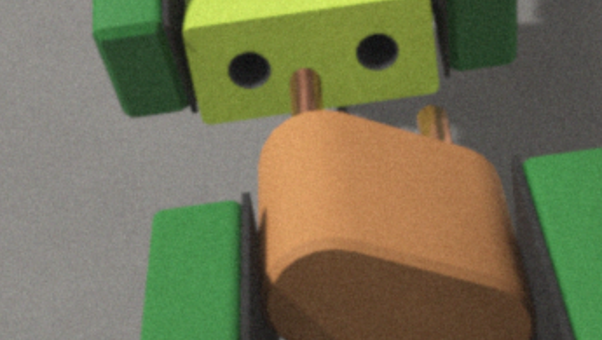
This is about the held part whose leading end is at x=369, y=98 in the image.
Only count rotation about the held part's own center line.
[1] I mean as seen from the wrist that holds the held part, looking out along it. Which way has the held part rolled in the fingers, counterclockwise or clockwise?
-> clockwise
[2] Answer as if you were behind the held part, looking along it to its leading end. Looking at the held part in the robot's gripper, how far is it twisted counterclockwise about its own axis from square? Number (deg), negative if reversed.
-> -28
